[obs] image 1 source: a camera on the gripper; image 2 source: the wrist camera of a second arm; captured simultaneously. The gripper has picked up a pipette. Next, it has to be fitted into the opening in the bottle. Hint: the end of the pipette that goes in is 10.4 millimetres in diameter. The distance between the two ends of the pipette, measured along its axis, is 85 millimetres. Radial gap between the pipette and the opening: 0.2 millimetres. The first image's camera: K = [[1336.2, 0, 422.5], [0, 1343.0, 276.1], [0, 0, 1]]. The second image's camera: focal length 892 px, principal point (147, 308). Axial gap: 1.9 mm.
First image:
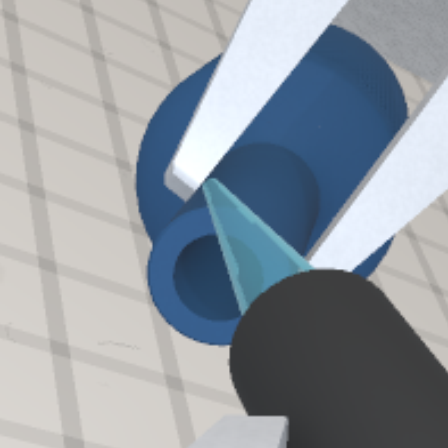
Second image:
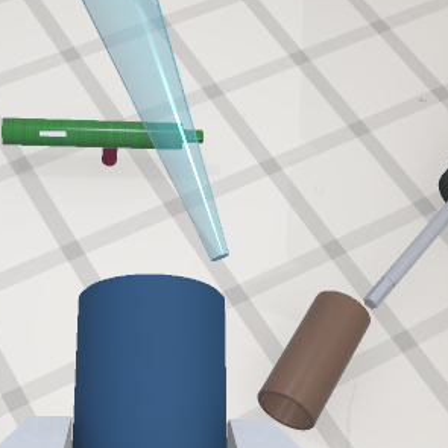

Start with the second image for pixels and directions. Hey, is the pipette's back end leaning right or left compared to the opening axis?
Left

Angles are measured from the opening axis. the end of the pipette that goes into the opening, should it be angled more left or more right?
left

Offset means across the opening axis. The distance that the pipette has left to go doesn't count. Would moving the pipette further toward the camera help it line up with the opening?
No

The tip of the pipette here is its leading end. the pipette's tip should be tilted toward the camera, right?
yes

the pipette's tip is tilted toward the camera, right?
no

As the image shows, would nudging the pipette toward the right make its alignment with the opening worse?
Yes

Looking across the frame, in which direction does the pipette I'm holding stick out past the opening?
To the right.

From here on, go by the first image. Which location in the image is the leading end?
(211, 186)

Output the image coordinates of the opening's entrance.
(218, 278)

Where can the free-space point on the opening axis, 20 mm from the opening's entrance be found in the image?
(189, 328)

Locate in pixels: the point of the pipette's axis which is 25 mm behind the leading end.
(262, 266)

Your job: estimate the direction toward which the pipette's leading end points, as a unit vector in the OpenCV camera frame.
[-0.34, -0.38, 0.86]

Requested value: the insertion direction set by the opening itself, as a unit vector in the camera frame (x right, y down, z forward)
[0.00, -0.26, 0.96]

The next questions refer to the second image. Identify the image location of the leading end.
(220, 257)

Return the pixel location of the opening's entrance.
(151, 298)

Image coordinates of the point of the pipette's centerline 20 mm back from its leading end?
(158, 96)

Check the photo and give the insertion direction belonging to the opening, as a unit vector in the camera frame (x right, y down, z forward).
[-0.02, 0.95, -0.32]

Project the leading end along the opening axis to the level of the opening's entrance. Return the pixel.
(220, 273)

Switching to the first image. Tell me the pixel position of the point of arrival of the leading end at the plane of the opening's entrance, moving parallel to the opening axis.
(214, 183)

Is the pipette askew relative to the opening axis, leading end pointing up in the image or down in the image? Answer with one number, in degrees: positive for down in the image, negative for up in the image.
-8

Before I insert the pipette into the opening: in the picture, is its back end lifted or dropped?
Dropped
